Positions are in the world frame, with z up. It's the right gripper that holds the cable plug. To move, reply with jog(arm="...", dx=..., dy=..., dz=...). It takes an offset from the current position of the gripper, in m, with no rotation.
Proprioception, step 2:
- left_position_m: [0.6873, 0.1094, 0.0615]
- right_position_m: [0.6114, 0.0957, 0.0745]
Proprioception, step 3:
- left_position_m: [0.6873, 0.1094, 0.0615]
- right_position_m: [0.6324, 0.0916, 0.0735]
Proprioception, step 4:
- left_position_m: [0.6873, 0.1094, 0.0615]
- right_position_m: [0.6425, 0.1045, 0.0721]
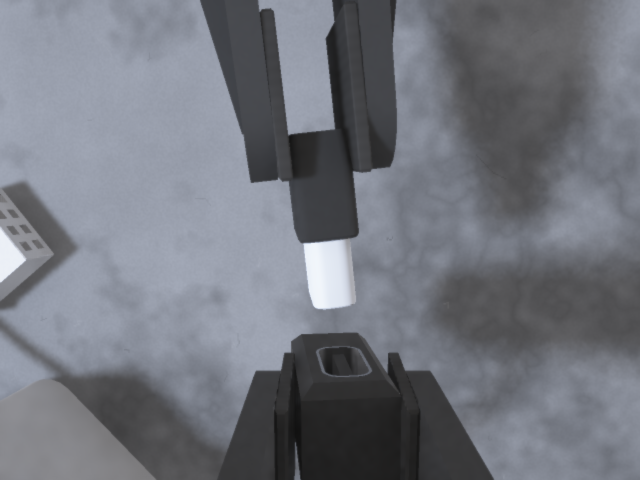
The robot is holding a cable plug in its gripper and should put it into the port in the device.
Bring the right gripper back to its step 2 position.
jog(arm="right", dx=-0.0311, dy=-0.0088, dz=0.0024)
